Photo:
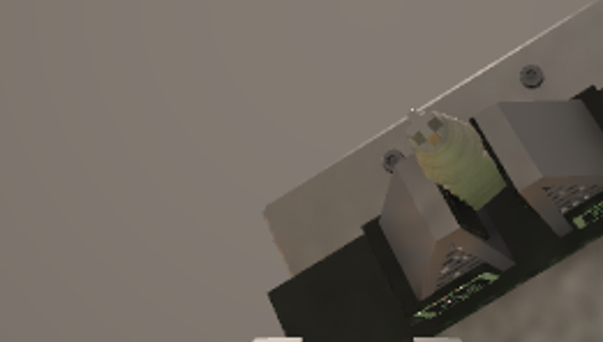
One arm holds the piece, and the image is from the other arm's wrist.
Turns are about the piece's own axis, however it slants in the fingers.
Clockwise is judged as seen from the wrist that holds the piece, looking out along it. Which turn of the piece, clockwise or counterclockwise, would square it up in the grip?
Counterclockwise
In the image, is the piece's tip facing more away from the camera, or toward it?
Toward
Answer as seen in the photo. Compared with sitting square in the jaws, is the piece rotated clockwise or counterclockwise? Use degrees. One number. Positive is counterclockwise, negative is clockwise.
10
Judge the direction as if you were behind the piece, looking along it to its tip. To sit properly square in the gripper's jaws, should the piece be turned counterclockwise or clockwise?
Counterclockwise
